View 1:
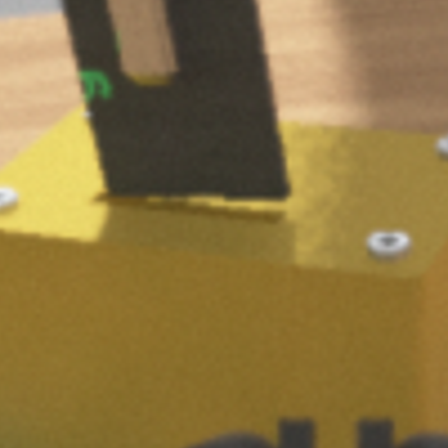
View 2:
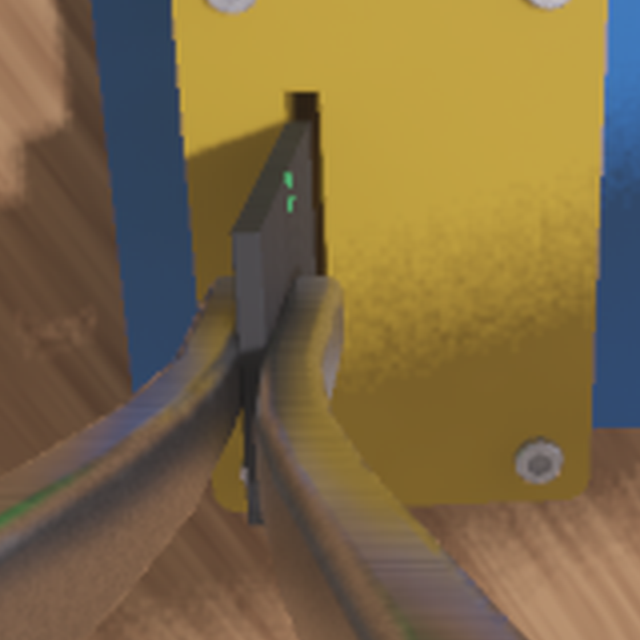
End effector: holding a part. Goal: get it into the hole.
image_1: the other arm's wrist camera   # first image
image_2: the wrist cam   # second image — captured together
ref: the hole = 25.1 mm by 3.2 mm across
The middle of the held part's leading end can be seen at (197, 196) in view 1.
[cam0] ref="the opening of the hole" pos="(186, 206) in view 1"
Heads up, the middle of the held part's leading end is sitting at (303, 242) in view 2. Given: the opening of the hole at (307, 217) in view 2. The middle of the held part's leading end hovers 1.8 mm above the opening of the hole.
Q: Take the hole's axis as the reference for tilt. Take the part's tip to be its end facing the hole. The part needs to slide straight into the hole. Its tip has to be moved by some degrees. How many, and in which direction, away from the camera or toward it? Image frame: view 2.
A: 4 degrees, toward the camera.

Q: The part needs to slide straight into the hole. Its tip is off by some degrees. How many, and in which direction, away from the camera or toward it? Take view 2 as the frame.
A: 4 degrees, away from the camera.

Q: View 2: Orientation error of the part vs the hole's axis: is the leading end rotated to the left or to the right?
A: Right

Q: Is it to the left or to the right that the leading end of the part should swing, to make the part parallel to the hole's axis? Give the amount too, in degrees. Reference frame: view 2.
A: Left, 4°

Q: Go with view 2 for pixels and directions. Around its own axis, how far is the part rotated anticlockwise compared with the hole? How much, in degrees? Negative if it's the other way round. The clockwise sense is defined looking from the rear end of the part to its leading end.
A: 0

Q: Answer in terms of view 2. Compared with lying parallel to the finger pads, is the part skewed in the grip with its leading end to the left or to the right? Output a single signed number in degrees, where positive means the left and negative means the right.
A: 0

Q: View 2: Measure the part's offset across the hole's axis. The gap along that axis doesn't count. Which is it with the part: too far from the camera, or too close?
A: Too far from the camera, 2 mm.

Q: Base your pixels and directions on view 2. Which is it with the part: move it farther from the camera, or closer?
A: Move it closer to the camera, 2 mm.
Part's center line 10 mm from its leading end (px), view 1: (182, 121)
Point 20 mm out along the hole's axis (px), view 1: (171, 52)
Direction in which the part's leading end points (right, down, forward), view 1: [0.14, 0.86, 0.49]
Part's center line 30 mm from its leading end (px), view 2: (257, 373)
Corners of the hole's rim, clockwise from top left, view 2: (283, 93), (318, 92), (328, 333), (296, 334)
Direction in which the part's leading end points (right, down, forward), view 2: [0.00, -0.33, 0.94]
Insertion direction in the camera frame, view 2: [-0.07, -0.40, 0.91]
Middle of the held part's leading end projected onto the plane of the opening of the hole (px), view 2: (304, 235)
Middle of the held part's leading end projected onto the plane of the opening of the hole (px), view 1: (198, 209)

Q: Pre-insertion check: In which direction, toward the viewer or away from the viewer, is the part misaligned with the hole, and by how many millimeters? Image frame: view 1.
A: Toward the viewer, 1 mm

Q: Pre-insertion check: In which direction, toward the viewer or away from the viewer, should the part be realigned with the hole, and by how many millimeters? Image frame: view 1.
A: Away from the viewer, 1 mm
